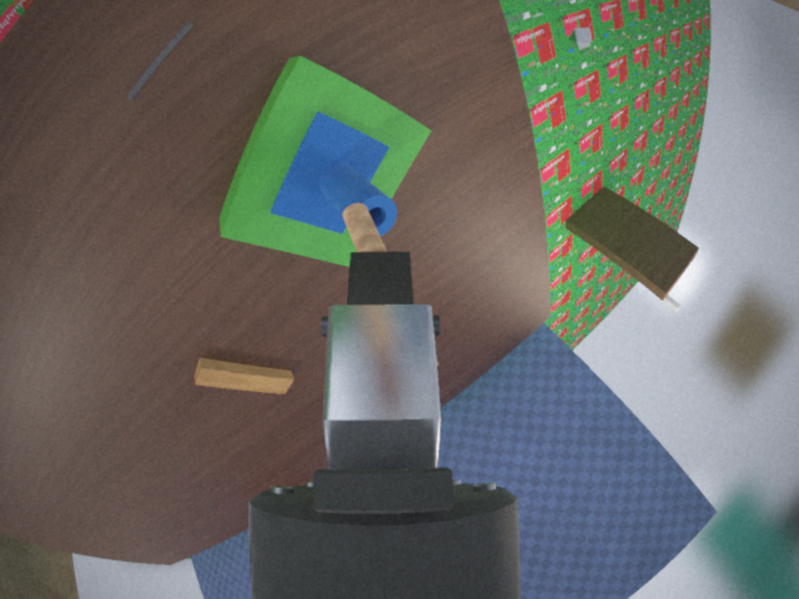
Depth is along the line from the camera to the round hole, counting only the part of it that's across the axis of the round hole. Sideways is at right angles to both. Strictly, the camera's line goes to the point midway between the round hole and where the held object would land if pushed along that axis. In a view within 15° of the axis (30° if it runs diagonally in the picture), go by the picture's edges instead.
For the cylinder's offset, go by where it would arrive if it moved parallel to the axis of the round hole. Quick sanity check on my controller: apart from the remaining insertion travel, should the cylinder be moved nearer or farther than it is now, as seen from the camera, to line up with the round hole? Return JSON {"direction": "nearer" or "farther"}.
{"direction": "farther"}

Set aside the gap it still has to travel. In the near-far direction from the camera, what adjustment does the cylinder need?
Move it farther from the camera.

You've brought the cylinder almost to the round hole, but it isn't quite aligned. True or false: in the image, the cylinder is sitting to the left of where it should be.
True

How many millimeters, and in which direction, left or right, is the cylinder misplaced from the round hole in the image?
5 mm, left

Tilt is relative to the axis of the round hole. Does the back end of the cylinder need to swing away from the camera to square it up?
No

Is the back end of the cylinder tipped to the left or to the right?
left

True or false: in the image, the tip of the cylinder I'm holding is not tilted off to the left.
True
